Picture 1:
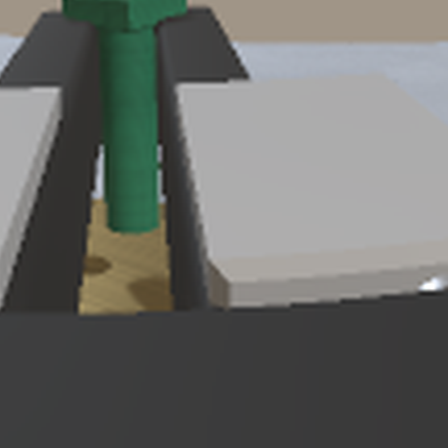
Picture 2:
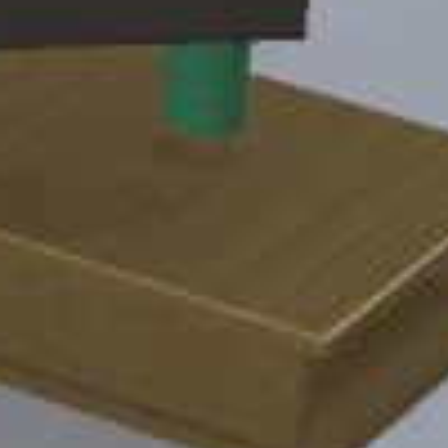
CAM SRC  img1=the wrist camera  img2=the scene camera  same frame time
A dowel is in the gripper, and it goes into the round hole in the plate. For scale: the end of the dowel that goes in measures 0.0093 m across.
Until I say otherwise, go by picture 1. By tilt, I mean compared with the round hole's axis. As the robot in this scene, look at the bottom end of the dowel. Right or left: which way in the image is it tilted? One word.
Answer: right
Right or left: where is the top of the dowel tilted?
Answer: left
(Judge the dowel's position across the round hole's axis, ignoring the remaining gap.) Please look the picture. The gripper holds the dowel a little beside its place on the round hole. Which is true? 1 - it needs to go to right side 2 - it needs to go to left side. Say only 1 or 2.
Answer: 2
